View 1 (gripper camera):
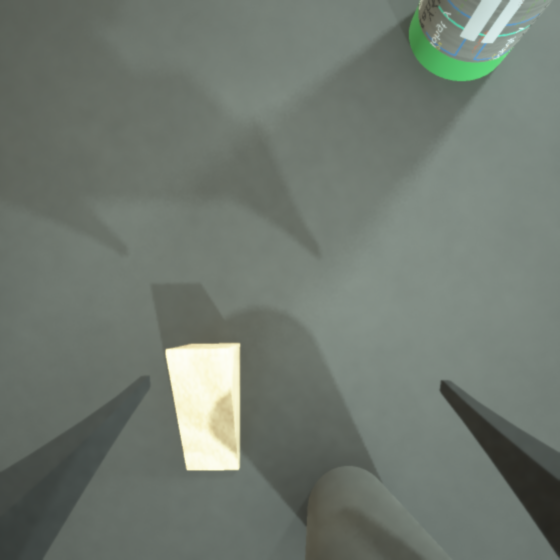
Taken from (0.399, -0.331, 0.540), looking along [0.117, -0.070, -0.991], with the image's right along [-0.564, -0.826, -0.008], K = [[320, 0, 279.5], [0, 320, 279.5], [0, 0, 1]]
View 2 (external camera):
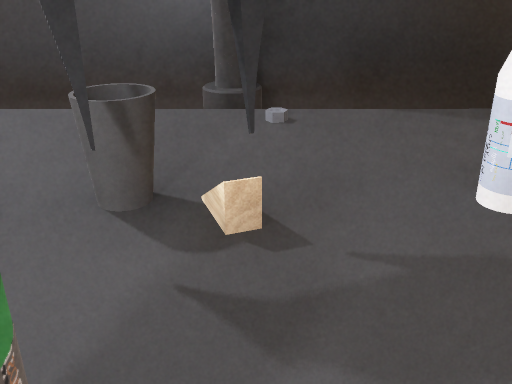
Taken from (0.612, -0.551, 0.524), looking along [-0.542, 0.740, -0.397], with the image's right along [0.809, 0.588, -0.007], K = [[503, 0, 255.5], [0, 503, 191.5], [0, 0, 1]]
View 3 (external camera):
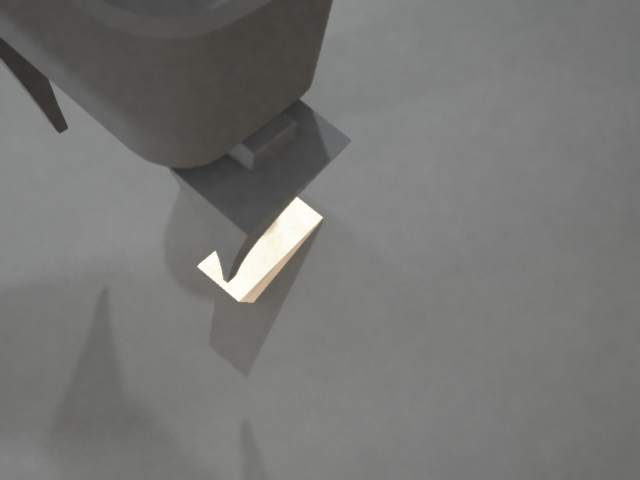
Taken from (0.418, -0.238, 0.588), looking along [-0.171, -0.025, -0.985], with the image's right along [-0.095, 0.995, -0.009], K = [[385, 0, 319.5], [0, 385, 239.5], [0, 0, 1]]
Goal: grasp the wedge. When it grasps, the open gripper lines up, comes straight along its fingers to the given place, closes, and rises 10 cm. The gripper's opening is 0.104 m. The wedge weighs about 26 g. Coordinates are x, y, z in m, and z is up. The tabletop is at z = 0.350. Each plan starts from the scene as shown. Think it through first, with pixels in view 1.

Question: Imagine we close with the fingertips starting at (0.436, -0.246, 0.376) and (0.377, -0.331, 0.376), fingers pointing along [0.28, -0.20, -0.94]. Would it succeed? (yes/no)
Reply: Open fingertips: (100, 358) and (307, 361)
Their height above the table: 0.026 m
Way in: clear.
The fingers overlap it by 0.012 m from their tips.
Width at the pads: 0.028 m
Once gripped, the pads press on it head-on.
Weight: about 26 g
Center of mass: (209, 391)
The pads can hold that.
Answer: yes

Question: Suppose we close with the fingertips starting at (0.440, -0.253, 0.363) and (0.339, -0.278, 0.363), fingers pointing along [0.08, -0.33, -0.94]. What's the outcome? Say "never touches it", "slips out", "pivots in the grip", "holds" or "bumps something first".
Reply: Open fingertips: (122, 342) and (262, 479)
Their height above the table: 0.013 m
Way in: clear.
The fingers overlap it by 0.011 m from their tips.
They meet a corner or a slope.
That's too steep for friction to hold.
Answer: slips out

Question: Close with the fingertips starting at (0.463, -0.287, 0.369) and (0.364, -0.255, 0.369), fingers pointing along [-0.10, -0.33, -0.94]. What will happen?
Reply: Open fingertips: (149, 272) and (197, 468)
Their height above the table: 0.019 m
Way in: clear.
The fingers overlap it by 0.007 m from their tips.
They meet a corner or a slope.
That's too steep for friction to hold.
Answer: It slips out of the fingers as they lift.

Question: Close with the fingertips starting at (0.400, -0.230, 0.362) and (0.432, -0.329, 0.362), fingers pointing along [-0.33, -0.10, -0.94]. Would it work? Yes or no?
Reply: Open fingertips: (123, 429) and (246, 276)
Their height above the table: 0.012 m
Way in: clear.
The fingers overlap it by 0.013 m from their tips.
They meet a corner or a slope.
That's too steep for friction to hold.
Answer: No

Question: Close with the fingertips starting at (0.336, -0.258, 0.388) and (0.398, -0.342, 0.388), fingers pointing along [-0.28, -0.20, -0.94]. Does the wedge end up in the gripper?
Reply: Open fingertips: (225, 541) and (302, 313)
Their height above the table: 0.038 m
Way in: clear.
Between the pads: nothing. They close 0.019 m to the side of it.
Answer: No

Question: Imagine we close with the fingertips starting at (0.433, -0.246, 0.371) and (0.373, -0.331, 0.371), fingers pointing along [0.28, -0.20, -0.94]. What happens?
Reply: Open fingertips: (108, 363) and (310, 366)
Their height above the table: 0.021 m
Way in: clear.
The fingers overlap it by 0.014 m from their tips.
Width at the pads: 0.027 m
Once gripped, the pads press on it head-on.
Weight: about 26 g
Center of mass: (209, 391)
The pads can hold that.
Answer: It's held firmly, and lifts cleanly.
